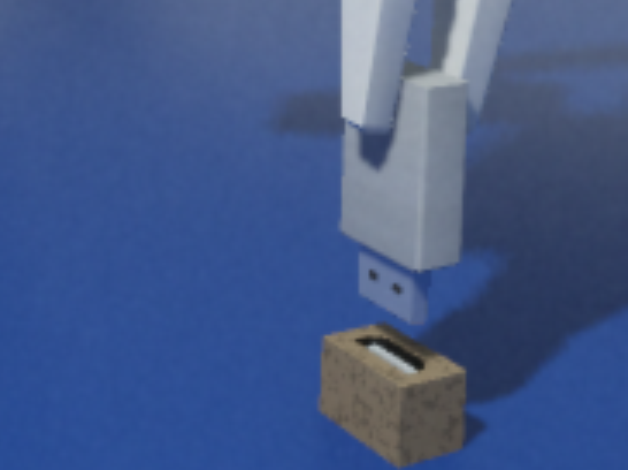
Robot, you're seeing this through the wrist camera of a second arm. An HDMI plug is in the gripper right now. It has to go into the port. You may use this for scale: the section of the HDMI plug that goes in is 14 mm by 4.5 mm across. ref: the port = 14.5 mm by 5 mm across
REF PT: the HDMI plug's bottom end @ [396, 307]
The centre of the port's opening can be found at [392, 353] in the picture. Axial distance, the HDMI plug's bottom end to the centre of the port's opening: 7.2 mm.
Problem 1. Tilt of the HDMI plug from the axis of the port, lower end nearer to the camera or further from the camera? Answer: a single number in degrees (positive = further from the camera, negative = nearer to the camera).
0
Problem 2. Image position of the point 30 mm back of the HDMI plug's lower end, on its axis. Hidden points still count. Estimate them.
[404, 111]
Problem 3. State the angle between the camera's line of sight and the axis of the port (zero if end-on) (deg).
67°
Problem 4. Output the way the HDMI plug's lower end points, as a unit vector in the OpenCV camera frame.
[-0.04, 0.99, 0.10]
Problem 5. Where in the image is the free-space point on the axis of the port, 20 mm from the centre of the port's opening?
[398, 224]
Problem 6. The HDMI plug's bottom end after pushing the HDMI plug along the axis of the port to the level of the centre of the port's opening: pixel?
[394, 353]
